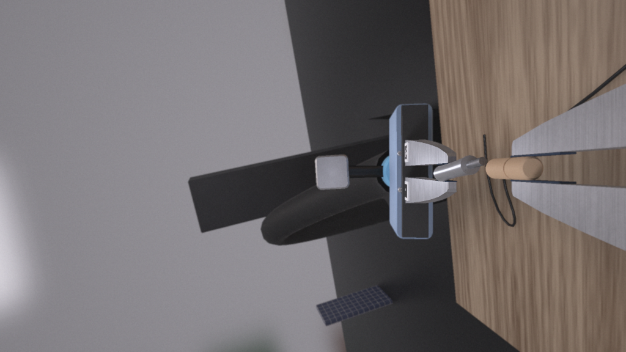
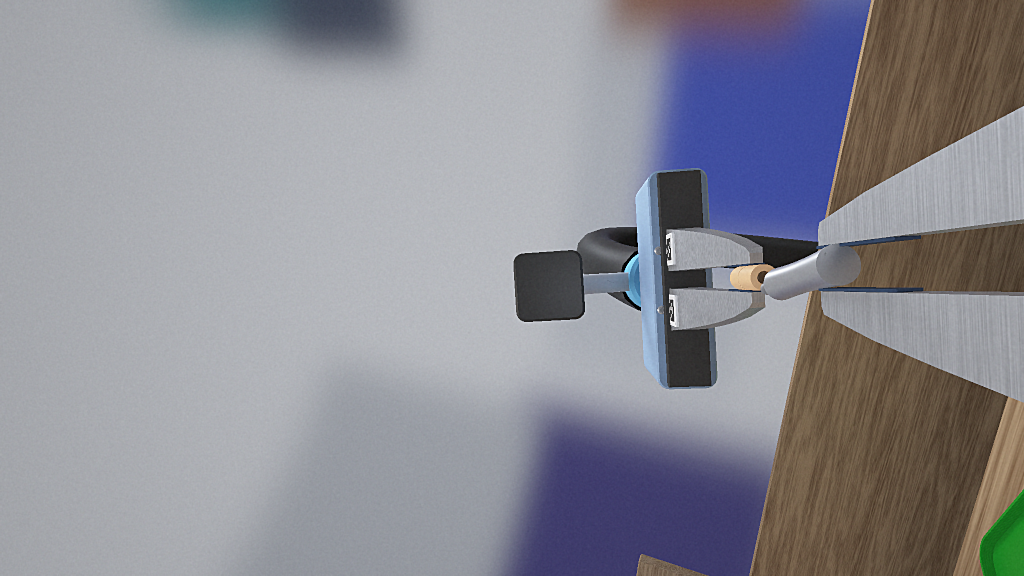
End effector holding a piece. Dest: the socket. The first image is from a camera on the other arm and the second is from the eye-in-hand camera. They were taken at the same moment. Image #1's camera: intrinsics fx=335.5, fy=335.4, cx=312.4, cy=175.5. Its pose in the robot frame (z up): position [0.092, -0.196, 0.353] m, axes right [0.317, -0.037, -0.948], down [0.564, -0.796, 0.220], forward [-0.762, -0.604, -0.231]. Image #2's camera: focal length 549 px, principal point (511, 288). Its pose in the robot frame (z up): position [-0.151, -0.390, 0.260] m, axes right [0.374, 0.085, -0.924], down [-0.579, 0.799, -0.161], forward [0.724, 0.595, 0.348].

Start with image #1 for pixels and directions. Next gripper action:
Swing the piece's tail end 7° toward the top of the picture, pivoting on its tip. Move the piece 3 mm toward the bottom of the picture and 2 mm further from the camera. Then guide it straight in.
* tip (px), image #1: (483, 161)
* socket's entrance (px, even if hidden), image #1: (495, 168)
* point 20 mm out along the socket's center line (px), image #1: (473, 168)
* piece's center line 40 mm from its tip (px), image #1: (447, 172)
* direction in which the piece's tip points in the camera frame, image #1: [0.00, -0.11, -0.99]
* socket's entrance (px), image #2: (764, 277)
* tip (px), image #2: (766, 288)
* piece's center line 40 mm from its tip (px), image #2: (823, 269)
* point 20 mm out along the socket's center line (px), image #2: (788, 277)
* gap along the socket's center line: 7 mm
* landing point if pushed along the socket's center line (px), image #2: (758, 288)
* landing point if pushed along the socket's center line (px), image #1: (491, 160)
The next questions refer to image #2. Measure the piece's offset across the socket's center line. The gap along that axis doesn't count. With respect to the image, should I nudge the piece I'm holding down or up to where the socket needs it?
up
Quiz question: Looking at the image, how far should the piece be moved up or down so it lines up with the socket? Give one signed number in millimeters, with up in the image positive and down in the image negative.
+3 mm
